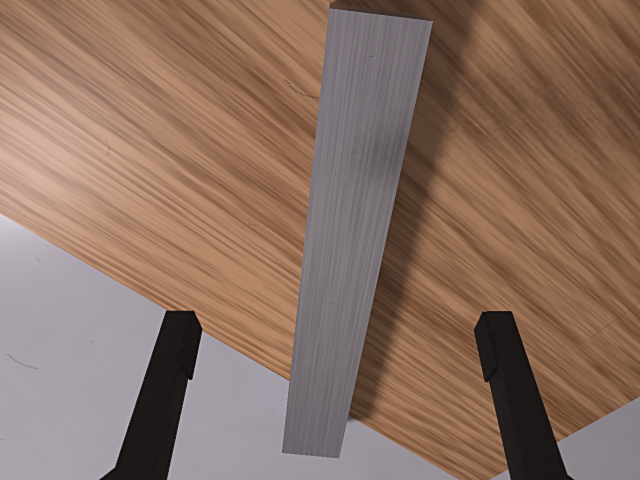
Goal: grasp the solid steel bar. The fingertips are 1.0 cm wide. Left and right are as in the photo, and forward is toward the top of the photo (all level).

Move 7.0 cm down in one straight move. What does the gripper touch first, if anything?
Nothing

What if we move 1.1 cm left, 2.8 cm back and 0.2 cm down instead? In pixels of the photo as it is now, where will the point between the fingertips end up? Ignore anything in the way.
[297, 385]

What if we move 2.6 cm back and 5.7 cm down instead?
[335, 275]

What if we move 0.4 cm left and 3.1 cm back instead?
[321, 397]

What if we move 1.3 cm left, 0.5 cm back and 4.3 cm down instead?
[300, 250]
